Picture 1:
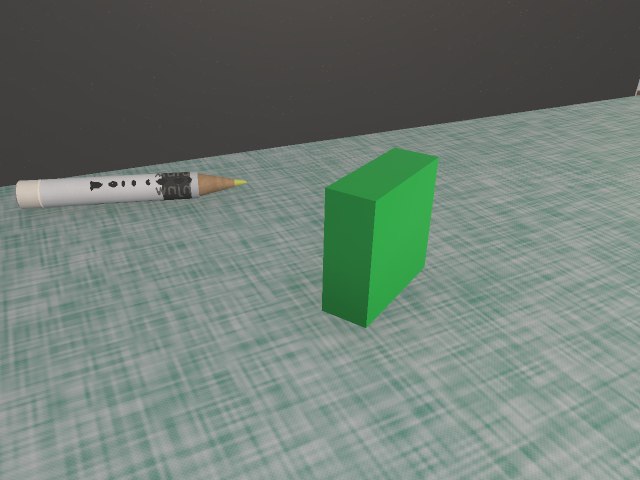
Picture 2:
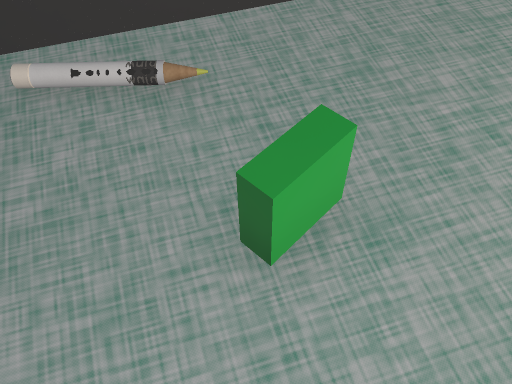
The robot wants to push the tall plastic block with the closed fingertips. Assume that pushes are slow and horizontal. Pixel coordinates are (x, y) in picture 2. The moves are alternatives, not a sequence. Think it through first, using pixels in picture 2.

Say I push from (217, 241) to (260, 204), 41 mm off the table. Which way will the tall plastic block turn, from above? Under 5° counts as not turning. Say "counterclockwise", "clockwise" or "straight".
Center of mass: (295, 186)
The line of the push goes through the center of mass.
That leaves almost no lever to turn it.
Answer: straight

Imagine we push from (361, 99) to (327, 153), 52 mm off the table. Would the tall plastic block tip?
Center of mass: (295, 186)
The push is 52 mm up, and the edge of the base is 31 mm past the center of mass.
Tipping takes table friction over about 0.6, and most tables have less.
Answer: No
